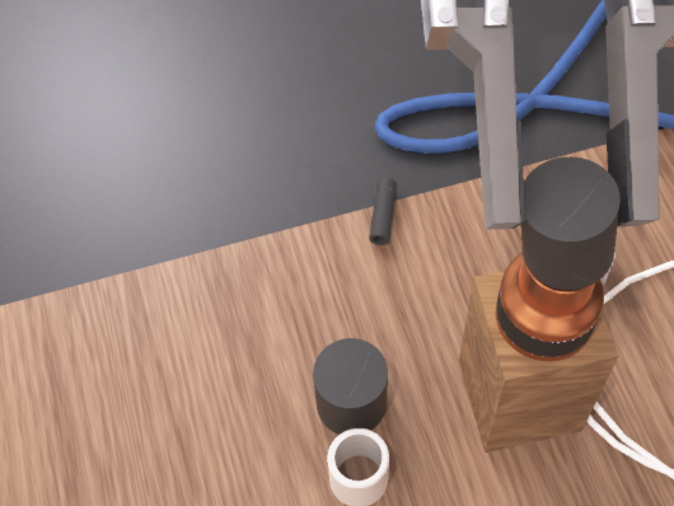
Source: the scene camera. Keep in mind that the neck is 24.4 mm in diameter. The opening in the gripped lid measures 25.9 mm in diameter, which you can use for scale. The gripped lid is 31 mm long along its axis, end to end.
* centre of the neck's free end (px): [562, 258]
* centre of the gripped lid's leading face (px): [568, 249]
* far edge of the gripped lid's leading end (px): [579, 211]
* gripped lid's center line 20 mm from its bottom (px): [569, 217]
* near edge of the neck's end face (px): [553, 289]
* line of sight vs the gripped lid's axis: 28°
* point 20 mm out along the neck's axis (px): [573, 226]
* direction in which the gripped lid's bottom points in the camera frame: [0.11, 0.52, 0.85]
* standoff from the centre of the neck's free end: 6.2 mm
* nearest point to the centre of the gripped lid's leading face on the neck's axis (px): [566, 249]
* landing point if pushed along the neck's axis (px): [565, 259]
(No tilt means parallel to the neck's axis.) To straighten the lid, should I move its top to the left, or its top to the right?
Top to the right
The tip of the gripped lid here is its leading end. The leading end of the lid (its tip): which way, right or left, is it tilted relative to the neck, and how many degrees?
Right, 8°
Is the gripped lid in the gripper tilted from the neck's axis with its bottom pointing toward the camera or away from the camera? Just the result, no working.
away
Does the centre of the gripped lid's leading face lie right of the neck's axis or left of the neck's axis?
right
